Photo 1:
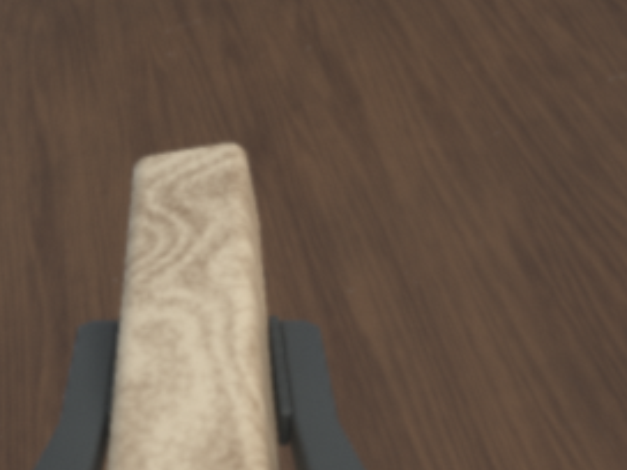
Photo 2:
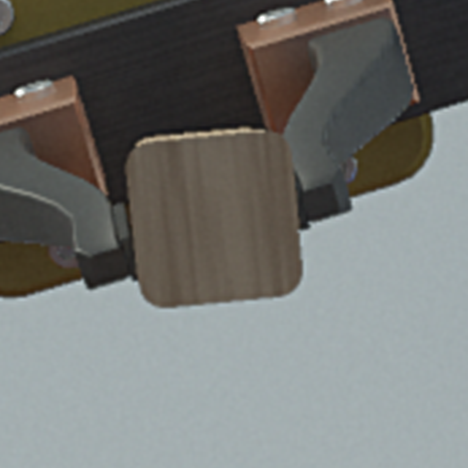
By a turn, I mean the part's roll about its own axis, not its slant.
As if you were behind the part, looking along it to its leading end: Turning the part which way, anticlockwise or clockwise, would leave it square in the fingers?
Clockwise
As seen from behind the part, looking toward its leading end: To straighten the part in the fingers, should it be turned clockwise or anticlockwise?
Clockwise
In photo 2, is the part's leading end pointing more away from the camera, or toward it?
Toward
